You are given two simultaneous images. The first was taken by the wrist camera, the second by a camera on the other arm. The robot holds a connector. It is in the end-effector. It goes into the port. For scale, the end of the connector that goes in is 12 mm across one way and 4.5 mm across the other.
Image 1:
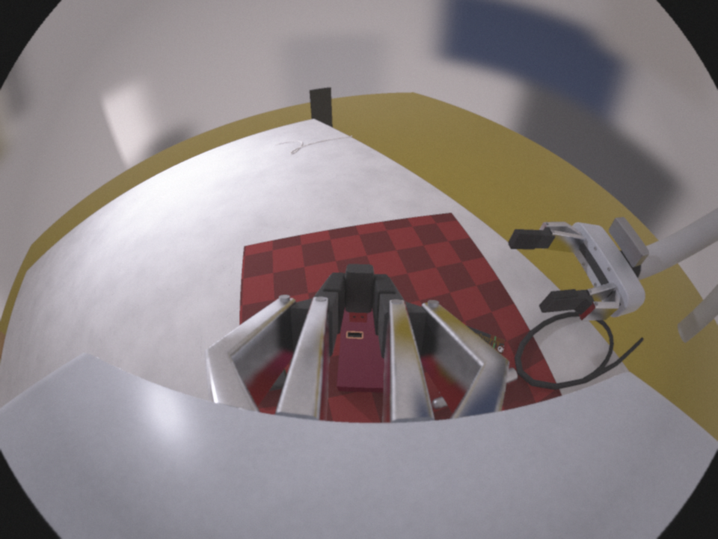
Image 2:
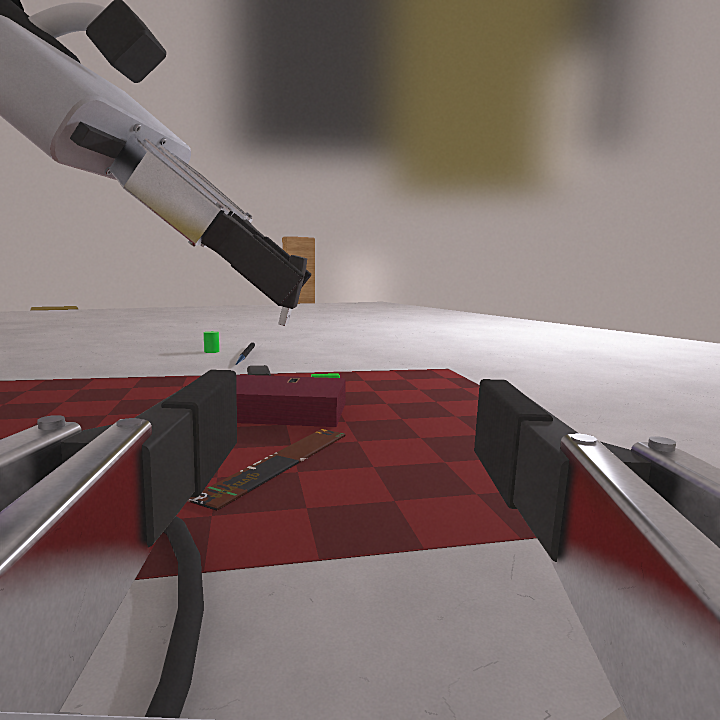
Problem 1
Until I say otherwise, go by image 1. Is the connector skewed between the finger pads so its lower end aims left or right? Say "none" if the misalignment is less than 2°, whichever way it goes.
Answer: none

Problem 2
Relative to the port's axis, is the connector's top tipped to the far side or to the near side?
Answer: Far side

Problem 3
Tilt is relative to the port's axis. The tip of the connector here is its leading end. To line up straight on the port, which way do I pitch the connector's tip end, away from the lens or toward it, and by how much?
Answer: Away from the lens, 14°

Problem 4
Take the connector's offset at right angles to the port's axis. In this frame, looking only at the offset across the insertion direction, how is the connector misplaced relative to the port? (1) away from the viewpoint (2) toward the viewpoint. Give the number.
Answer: 2

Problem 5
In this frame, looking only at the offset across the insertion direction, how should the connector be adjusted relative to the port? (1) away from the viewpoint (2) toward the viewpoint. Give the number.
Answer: 1

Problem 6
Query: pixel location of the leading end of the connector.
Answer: (358, 320)

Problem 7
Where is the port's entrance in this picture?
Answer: (354, 334)

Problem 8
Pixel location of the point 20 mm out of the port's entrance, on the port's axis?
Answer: (354, 324)

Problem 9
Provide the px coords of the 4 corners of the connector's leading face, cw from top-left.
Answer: (349, 317), (366, 318), (366, 322), (349, 322)

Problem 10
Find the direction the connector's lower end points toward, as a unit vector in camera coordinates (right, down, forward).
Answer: [-0.03, 0.81, 0.59]

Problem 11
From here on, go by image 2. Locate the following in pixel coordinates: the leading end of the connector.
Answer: (283, 324)

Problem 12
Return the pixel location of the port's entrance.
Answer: (293, 380)

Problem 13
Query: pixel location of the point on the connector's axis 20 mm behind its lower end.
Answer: (290, 293)

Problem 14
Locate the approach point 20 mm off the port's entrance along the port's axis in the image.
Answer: (293, 350)

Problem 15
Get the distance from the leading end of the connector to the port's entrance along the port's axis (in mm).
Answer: 37.6 mm

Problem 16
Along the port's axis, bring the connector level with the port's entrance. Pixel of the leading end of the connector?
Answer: (284, 381)

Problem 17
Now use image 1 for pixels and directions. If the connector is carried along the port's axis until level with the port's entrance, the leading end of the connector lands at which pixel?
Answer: (357, 341)

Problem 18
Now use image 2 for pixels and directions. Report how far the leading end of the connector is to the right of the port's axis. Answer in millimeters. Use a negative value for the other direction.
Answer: -6.3
